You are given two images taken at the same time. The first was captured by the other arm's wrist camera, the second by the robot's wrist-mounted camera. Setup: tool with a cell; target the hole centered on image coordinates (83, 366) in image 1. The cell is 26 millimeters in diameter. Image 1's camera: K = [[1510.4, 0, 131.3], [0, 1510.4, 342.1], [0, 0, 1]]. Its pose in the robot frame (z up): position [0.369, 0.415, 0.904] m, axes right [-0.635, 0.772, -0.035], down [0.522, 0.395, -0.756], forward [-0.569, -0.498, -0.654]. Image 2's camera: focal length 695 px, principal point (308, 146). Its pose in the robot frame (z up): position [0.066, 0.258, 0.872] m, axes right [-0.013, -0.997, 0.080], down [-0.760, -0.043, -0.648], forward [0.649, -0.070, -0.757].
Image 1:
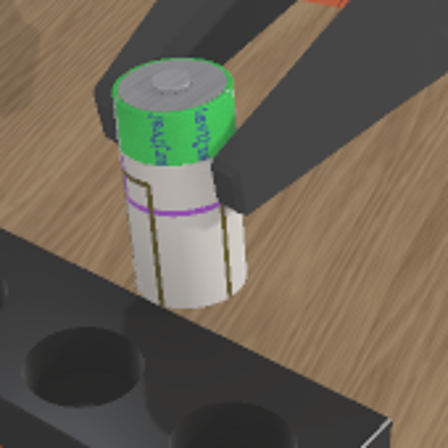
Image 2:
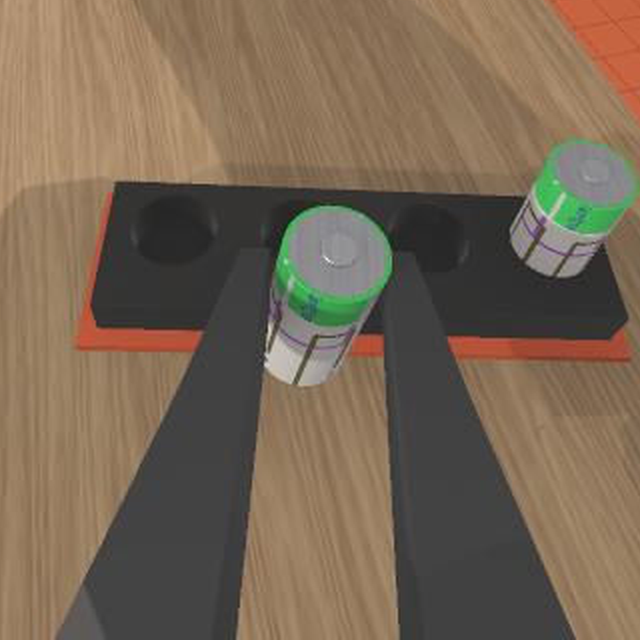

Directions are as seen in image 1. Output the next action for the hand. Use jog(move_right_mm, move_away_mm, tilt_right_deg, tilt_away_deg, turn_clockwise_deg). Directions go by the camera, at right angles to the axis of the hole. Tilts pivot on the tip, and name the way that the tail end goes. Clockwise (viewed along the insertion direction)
jog(-25.3, -28.0, 4, -4, 0)
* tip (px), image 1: (191, 277)
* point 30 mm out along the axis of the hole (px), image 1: (74, 258)
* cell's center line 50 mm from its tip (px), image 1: (172, 84)
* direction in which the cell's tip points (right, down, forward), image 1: [0.10, 0.80, 0.59]
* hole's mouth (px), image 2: (302, 233)
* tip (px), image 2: (301, 341)
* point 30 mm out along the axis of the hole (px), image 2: (310, 175)
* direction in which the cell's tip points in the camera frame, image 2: [-0.18, 0.63, 0.75]
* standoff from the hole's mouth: 1.3 mm
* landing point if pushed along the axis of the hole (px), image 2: (300, 343)
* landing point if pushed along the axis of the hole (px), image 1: (191, 281)

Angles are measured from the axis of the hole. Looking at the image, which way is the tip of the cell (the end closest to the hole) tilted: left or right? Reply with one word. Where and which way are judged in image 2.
left

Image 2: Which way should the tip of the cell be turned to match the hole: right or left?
Right
